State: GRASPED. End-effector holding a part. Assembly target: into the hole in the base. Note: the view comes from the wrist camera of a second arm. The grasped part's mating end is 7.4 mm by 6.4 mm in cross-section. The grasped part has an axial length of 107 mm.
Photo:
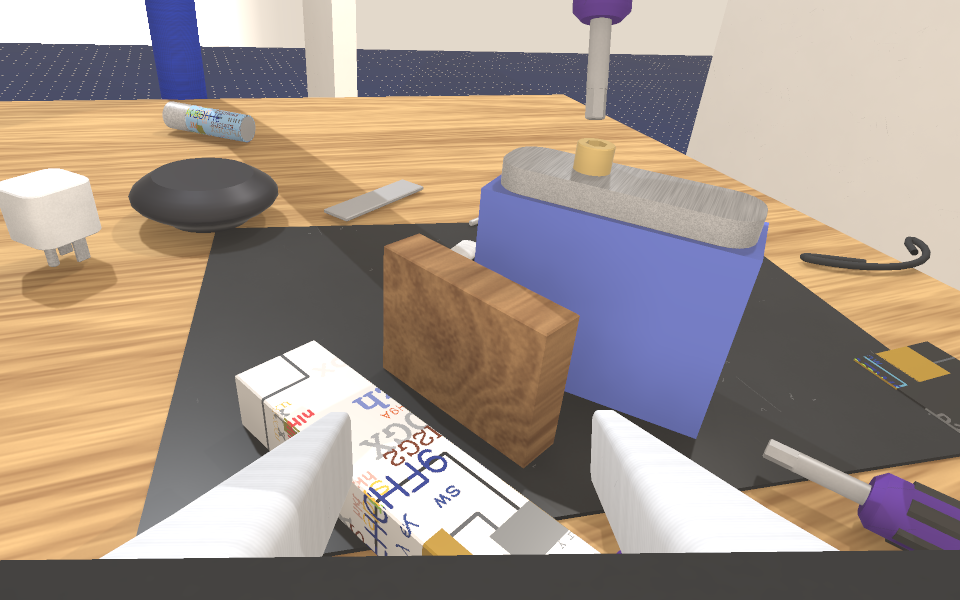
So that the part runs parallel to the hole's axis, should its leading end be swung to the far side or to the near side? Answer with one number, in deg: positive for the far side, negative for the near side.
+20

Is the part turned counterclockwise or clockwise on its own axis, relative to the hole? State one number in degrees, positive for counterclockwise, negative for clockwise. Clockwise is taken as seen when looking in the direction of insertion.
0

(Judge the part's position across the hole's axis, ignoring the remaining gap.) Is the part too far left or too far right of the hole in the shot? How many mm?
Left, 2.2 mm

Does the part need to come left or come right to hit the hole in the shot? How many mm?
Right, 2.2 mm

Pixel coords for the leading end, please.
(594, 119)

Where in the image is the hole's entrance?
(596, 143)

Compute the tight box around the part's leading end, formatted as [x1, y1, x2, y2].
[586, 118, 603, 120]

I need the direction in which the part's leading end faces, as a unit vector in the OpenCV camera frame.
[-0.03, 0.98, 0.18]

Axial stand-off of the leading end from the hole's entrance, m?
0.0088 m

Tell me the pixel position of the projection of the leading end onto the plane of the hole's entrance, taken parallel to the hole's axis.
(590, 143)

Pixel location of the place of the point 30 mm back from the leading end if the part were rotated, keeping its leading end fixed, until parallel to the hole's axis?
(612, 27)
